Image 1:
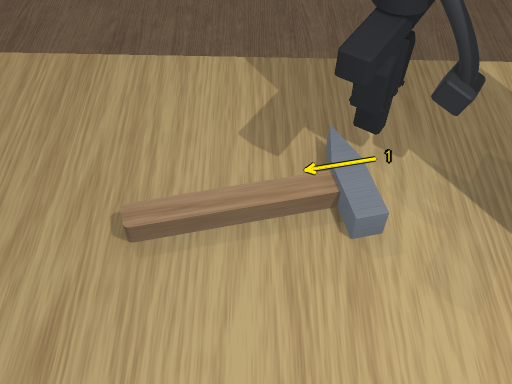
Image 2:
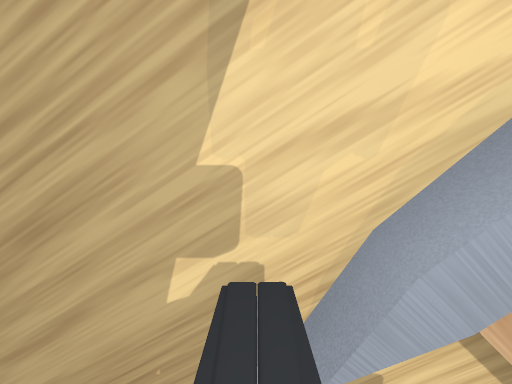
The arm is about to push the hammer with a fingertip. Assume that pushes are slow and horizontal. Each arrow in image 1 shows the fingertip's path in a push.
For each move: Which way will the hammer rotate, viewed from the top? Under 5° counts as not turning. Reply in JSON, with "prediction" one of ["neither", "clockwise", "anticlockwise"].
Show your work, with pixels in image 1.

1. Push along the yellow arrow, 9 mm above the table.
Center of mass: [340, 188]
Path: [374, 158] to [306, 169]
Looking along the push, its line passes 31 mm right of the center of mass.
Pushing on the right turns it counterclockwise.
Answer: {"prediction": "anticlockwise"}
